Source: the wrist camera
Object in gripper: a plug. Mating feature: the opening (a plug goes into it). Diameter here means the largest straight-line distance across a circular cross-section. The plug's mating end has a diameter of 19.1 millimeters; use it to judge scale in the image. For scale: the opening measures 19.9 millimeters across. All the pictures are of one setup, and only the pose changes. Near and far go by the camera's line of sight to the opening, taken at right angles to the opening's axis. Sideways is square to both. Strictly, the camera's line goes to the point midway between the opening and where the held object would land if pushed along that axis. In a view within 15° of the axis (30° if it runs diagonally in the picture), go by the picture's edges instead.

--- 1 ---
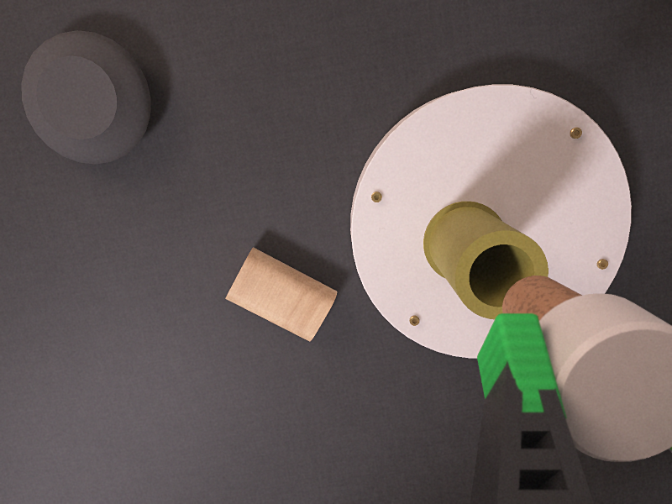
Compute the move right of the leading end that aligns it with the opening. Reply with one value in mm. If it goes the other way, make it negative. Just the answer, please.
0
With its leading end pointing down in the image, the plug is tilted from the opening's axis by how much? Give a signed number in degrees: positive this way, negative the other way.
0.0
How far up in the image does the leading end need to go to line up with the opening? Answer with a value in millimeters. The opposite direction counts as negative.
0
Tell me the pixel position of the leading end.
(534, 305)
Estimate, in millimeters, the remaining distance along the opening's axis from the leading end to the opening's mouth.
26 mm

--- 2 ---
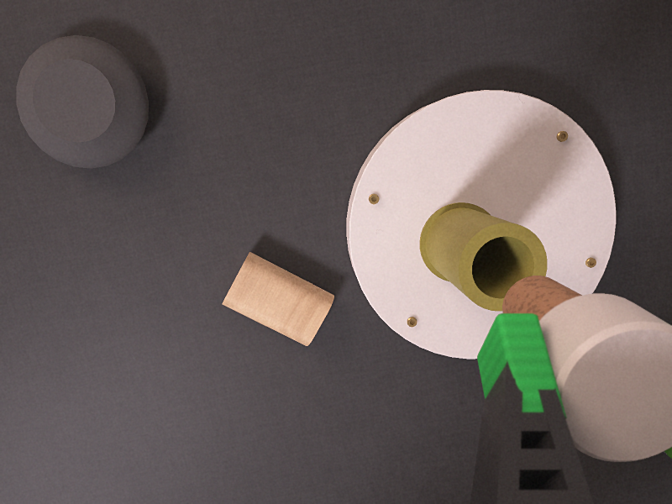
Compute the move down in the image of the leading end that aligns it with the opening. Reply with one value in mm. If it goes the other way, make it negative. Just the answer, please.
-4
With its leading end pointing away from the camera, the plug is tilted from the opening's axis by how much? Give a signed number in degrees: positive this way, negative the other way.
1.2
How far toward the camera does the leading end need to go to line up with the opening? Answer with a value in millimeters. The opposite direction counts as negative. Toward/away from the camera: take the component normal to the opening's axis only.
-1
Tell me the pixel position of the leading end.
(534, 305)
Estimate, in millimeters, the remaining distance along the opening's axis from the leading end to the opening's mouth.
30 mm
